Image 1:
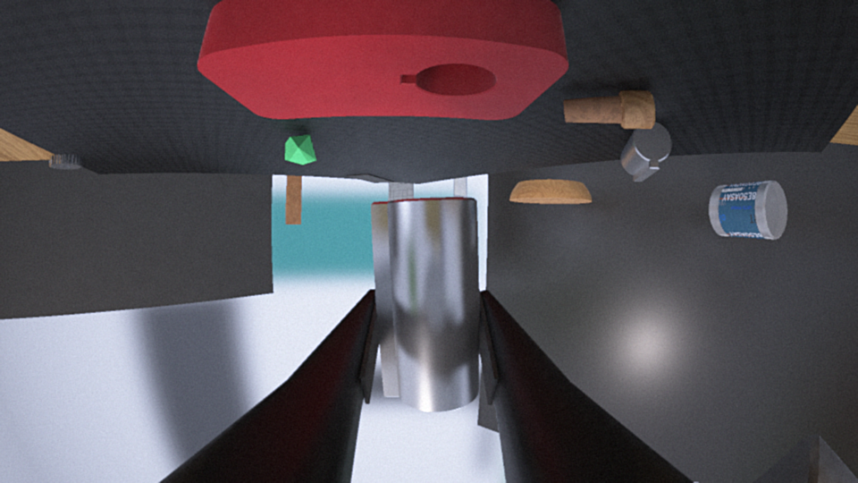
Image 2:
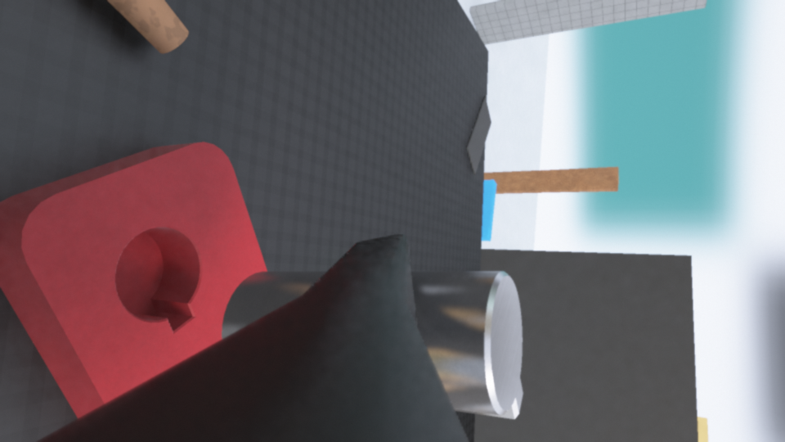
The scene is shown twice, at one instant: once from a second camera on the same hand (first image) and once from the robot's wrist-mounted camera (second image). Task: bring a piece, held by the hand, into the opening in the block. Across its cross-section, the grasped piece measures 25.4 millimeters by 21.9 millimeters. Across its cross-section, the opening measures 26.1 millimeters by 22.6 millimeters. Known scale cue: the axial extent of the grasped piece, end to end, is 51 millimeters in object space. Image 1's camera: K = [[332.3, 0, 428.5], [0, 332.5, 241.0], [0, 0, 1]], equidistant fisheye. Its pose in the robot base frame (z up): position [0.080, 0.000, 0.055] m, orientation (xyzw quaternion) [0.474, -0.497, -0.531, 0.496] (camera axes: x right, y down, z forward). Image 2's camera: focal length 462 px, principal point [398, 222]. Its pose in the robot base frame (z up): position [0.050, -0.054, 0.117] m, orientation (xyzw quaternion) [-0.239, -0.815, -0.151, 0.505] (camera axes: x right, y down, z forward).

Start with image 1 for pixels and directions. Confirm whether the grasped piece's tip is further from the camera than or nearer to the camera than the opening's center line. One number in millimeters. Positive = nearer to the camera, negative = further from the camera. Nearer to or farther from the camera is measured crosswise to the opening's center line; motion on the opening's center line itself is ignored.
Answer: 6.4
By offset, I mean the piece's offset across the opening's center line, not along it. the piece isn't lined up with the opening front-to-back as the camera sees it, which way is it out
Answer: forward, toward the camera
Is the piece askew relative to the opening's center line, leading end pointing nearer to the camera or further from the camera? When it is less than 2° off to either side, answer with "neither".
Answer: neither
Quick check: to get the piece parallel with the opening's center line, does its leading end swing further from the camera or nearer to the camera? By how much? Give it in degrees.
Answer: further, 1°
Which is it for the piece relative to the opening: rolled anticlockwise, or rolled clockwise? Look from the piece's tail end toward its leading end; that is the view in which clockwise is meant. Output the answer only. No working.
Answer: anticlockwise
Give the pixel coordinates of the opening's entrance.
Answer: [455, 82]
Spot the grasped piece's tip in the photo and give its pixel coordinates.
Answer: [431, 199]
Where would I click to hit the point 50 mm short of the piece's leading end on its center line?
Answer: [438, 388]
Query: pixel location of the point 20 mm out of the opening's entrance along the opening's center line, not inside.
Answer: [456, 151]
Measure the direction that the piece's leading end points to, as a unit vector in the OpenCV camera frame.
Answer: [-0.04, -1.00, -0.08]
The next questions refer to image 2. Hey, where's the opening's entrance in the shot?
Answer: [162, 273]
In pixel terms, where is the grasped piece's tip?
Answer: [261, 324]
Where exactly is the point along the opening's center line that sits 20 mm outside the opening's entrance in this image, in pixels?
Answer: [222, 278]
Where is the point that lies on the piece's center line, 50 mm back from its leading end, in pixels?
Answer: [500, 340]
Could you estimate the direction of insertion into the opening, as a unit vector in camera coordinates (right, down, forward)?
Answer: [-0.90, -0.01, 0.44]
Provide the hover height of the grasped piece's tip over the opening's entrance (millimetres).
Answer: 33.4 mm
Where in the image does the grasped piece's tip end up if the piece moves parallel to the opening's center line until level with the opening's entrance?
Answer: [154, 309]
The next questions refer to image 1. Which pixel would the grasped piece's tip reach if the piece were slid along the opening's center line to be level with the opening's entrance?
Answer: [433, 72]
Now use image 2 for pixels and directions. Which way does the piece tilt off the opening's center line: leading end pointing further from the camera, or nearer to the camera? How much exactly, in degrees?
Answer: further, 1°
